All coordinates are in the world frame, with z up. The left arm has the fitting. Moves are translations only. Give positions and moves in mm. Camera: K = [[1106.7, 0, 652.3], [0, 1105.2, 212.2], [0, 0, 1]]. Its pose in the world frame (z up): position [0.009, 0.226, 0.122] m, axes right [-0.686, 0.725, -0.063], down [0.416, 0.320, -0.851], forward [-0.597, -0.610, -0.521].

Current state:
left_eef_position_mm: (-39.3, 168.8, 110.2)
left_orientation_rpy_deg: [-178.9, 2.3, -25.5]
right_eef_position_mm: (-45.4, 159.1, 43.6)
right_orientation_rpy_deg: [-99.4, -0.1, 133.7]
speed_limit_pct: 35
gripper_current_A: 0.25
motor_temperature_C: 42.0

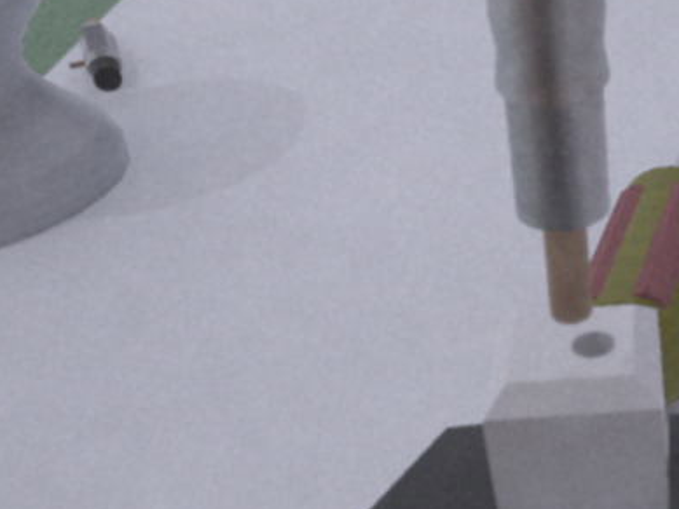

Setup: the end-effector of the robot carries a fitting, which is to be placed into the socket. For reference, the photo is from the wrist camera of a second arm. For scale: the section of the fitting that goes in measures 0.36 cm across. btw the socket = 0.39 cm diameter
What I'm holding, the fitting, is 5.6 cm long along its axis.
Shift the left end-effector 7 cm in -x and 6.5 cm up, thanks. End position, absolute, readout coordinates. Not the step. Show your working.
Now at (-39.3, 168.8, 110.2)
Move by (-70.0, 0.0, 65.0)
x: -39.3 - 70.0 = -109.3
y: 168.8 + 0.0 = 168.8
z: 110.2 + 65.0 = 175.2
=> (-109.3, 168.8, 175.2)
